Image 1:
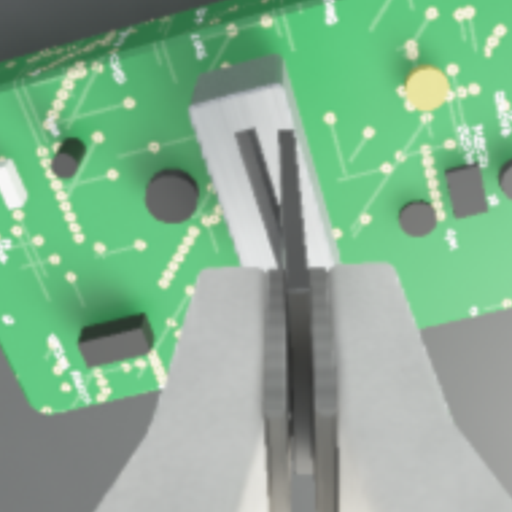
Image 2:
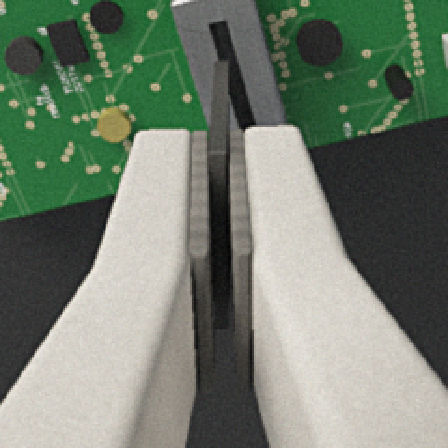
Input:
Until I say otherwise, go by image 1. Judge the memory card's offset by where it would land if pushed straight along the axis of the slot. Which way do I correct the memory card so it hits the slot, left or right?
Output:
left
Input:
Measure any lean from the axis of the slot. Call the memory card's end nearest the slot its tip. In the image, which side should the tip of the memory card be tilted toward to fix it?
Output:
Right
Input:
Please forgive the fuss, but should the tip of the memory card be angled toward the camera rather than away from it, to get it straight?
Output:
No
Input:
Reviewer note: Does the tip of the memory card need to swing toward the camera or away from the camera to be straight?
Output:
The tip needs to swing 6° away from the camera.
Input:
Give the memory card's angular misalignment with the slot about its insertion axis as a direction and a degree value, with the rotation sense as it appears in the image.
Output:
clockwise 14 deg
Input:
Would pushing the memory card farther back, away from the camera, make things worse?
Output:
No
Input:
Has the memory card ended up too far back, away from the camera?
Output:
No
